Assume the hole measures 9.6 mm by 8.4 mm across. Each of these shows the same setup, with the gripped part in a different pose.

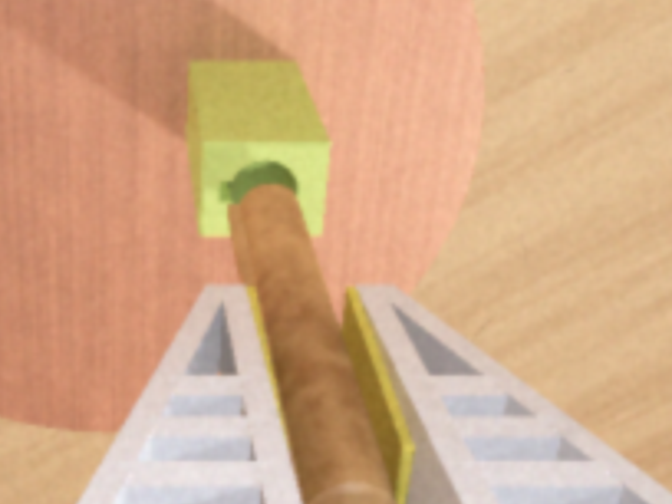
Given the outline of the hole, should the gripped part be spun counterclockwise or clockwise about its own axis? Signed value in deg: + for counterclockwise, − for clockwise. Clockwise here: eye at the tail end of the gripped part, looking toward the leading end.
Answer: 0
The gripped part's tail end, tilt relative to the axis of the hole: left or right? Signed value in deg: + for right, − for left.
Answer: 0
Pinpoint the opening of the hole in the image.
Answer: (263, 191)
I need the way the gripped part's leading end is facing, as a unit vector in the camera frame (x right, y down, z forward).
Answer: [0.00, -0.44, 0.90]

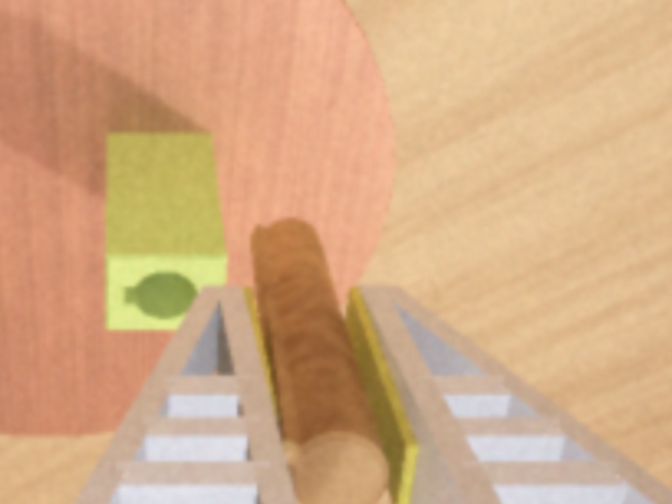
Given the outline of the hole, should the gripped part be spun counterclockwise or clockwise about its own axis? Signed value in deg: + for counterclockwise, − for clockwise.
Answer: 23
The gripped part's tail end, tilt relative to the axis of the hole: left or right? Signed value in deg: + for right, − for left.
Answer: -2
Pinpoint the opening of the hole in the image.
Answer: (165, 295)
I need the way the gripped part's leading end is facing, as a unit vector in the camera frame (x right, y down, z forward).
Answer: [0.08, -0.28, 0.96]

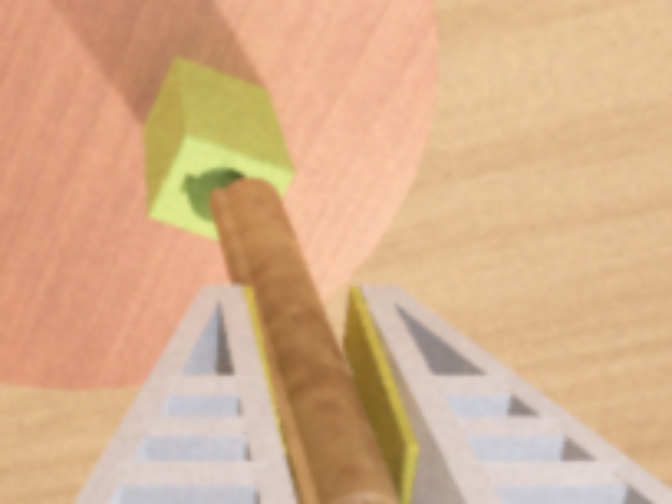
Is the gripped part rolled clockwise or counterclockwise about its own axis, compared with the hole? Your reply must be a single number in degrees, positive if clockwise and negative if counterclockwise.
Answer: -2
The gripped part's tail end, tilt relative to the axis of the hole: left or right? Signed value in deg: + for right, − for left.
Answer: 3
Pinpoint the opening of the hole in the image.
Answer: (220, 195)
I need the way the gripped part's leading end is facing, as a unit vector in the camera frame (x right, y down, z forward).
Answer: [-0.06, -0.47, 0.88]

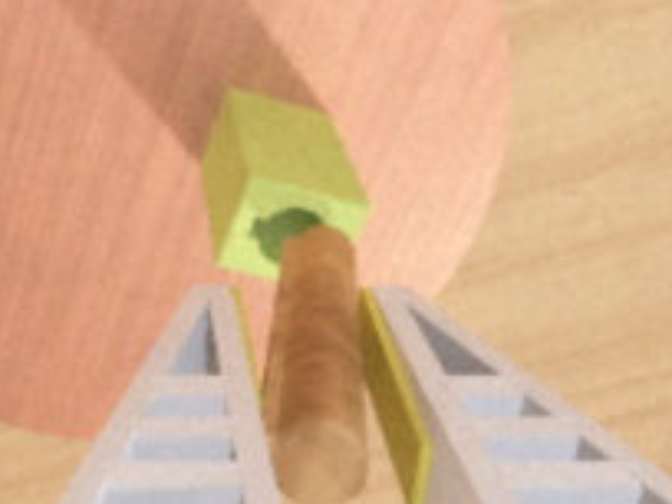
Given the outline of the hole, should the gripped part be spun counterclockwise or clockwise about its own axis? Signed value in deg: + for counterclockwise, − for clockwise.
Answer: 0
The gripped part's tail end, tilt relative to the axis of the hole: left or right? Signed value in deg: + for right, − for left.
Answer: -7
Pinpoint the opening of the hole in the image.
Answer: (292, 238)
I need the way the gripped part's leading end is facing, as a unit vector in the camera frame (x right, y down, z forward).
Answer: [0.19, -0.24, 0.95]

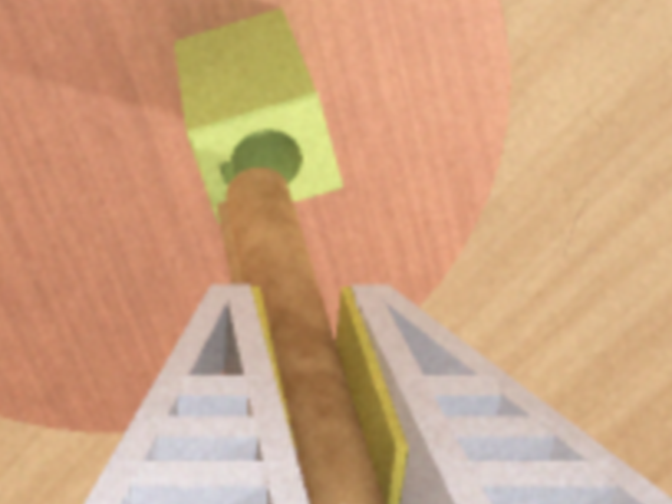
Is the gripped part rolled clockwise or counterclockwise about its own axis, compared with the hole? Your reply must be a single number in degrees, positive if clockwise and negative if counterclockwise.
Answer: -8
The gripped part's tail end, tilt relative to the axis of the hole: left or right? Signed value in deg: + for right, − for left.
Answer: 0
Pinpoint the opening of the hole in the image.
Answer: (266, 161)
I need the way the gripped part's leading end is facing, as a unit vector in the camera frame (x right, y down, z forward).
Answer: [-0.03, -0.52, 0.85]

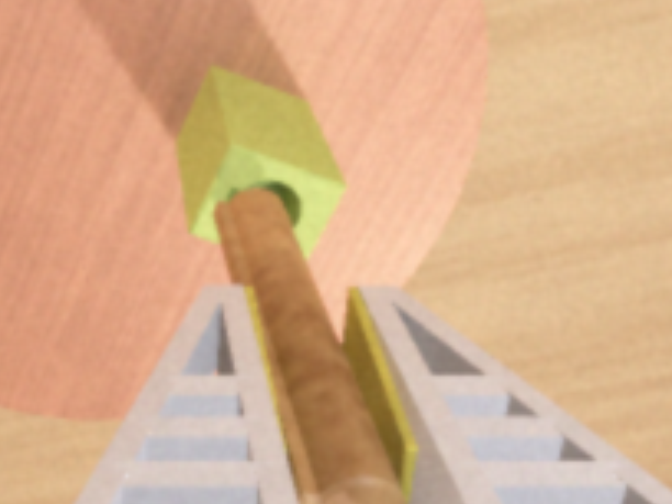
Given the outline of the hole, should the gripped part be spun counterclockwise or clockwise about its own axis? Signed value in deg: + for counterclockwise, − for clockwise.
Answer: -5
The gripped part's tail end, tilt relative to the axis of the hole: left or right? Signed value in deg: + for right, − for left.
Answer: 2
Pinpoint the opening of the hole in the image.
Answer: (267, 211)
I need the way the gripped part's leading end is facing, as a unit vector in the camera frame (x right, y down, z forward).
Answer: [-0.05, -0.42, 0.91]
